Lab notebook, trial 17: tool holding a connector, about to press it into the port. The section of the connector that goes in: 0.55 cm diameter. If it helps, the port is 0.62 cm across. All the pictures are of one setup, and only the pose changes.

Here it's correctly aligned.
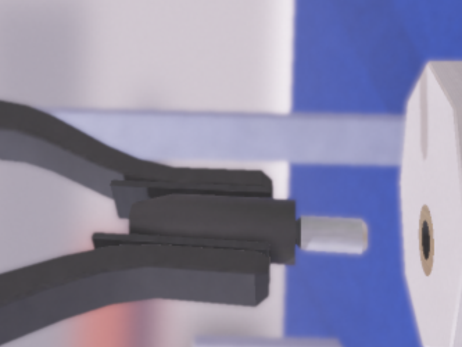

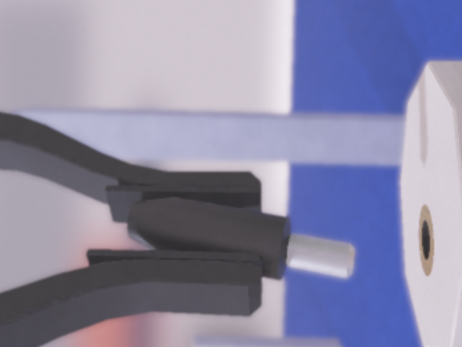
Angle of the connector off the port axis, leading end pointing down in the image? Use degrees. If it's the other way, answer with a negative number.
7
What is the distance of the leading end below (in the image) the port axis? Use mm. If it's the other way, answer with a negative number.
4.0
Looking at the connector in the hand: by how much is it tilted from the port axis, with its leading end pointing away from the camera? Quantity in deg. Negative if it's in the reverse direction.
-7
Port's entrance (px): (426, 239)
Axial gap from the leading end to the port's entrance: 10.8 mm

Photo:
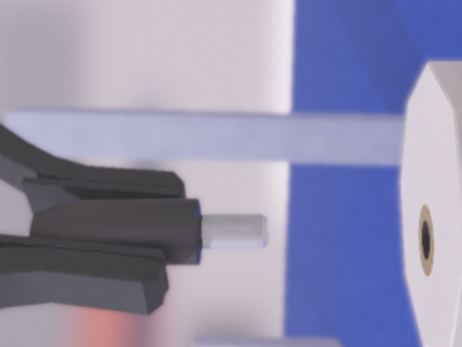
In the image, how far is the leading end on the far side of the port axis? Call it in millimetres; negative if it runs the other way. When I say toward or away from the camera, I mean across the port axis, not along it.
-4.2
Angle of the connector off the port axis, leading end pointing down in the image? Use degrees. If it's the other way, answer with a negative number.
-4
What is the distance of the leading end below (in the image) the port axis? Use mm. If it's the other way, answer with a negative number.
0.1
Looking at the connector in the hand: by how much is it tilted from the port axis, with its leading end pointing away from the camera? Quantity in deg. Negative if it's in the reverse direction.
2
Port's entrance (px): (426, 239)
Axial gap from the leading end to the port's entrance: 24.2 mm

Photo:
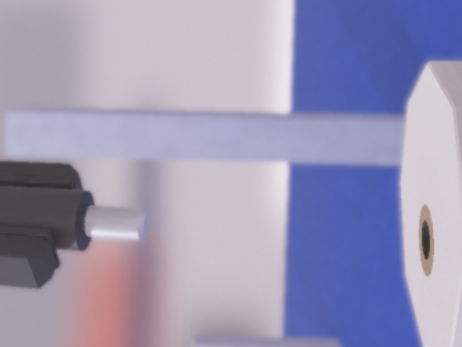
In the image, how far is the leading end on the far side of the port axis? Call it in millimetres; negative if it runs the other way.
0.2
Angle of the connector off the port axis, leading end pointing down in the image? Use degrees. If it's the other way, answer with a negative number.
0
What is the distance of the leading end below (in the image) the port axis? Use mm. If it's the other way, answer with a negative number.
0.2
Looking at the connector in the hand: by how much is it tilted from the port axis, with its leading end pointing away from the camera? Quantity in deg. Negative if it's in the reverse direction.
0
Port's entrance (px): (426, 239)
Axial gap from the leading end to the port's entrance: 45.2 mm

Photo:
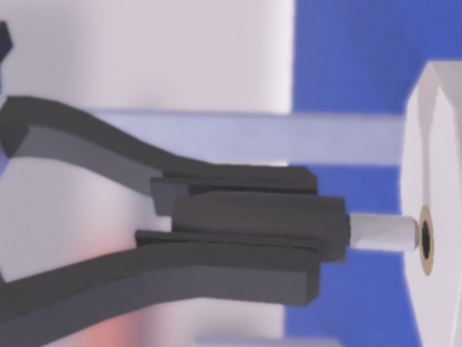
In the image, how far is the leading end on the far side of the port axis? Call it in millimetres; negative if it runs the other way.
-0.9
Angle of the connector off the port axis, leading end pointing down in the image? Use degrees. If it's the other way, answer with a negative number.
0
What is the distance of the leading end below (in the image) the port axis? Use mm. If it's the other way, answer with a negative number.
-0.8
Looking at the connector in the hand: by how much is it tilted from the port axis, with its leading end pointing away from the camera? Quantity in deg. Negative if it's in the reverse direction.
0
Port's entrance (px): (426, 239)
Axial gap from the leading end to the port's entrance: 1.4 mm
